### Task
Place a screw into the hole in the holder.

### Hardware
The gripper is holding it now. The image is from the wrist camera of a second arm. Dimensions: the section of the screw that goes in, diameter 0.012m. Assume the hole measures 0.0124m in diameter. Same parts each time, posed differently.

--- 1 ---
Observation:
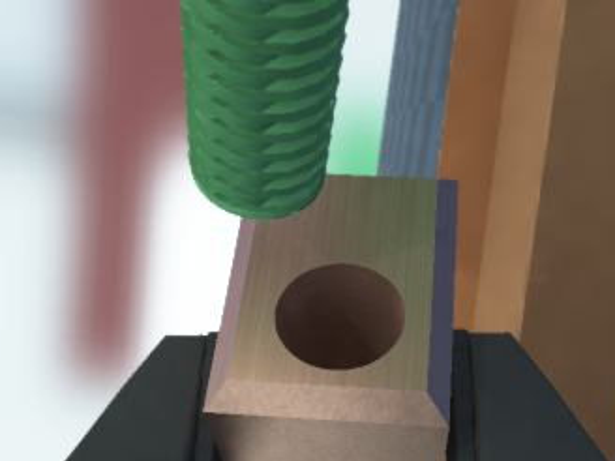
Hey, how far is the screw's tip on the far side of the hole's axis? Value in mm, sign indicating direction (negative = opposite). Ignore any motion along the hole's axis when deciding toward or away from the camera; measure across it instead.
8.2
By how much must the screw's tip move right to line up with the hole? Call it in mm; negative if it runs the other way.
5.8
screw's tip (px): (258, 171)

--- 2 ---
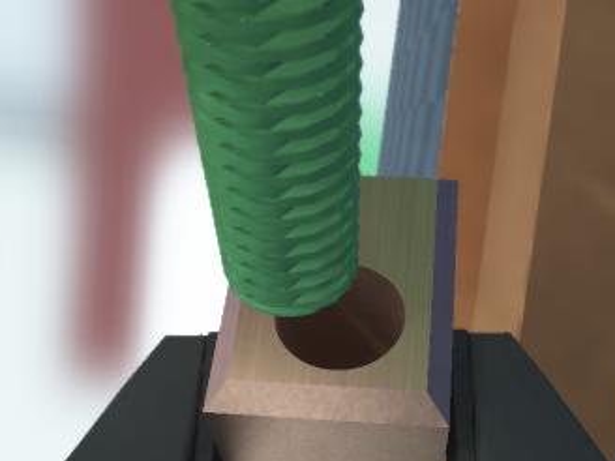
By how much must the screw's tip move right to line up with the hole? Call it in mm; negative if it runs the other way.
3.9
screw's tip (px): (291, 266)

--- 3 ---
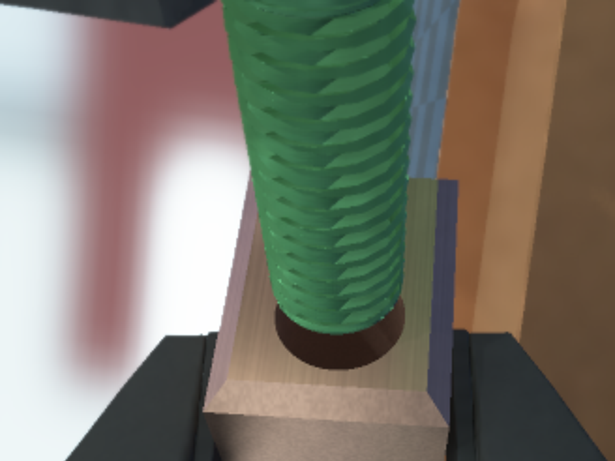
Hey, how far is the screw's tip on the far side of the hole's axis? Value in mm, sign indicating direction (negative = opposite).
0.0
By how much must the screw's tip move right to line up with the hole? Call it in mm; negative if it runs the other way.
0.0
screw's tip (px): (337, 283)

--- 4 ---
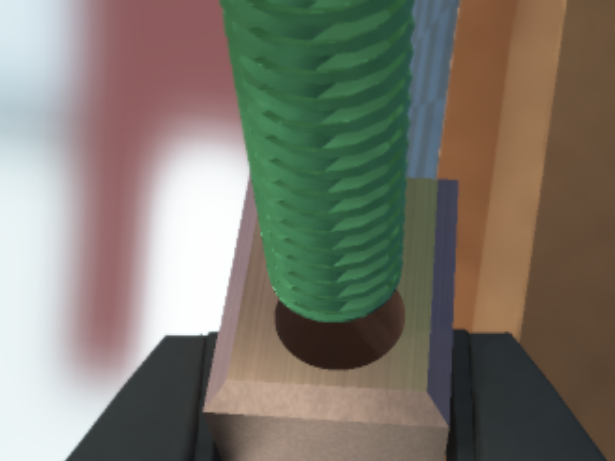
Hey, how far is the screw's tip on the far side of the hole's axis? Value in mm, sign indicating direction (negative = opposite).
0.1
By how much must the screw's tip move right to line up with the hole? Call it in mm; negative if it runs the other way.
0.1
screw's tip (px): (335, 271)

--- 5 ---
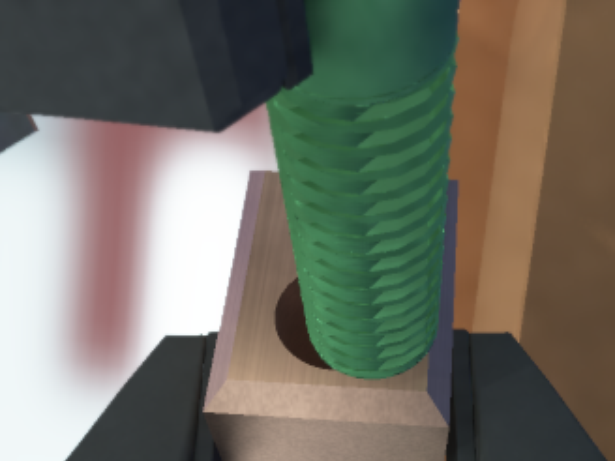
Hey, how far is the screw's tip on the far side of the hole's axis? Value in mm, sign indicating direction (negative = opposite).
-3.1
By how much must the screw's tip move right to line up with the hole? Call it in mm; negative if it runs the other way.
-3.1
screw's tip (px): (373, 326)

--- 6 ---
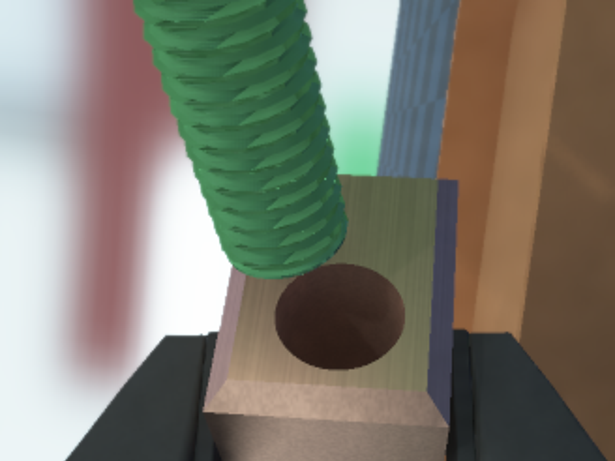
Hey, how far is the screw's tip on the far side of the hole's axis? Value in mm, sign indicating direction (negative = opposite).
5.4
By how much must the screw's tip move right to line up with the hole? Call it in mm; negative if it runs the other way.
4.3
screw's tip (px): (285, 237)

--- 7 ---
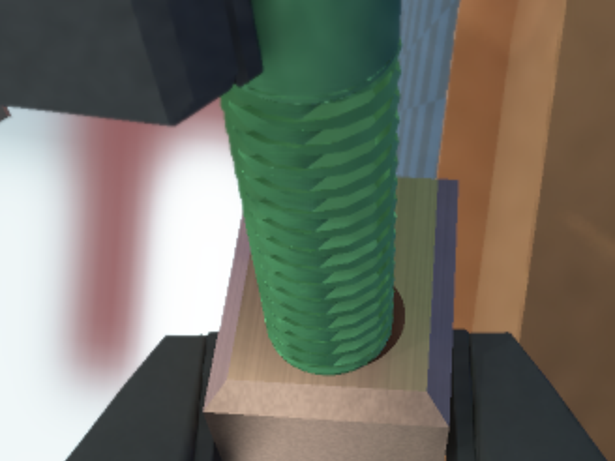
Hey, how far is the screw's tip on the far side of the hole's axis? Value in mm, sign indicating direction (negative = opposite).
-1.2
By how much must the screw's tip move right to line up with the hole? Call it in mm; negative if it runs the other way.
1.0
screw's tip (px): (330, 325)

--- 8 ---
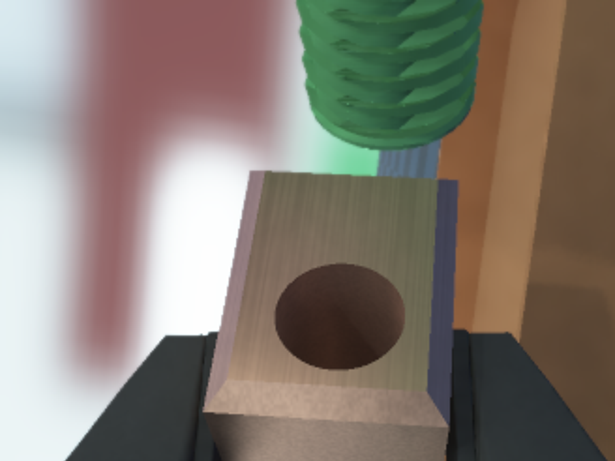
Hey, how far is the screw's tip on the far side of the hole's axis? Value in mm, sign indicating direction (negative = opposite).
1.4
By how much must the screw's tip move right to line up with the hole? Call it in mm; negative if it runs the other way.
-4.5
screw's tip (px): (391, 98)
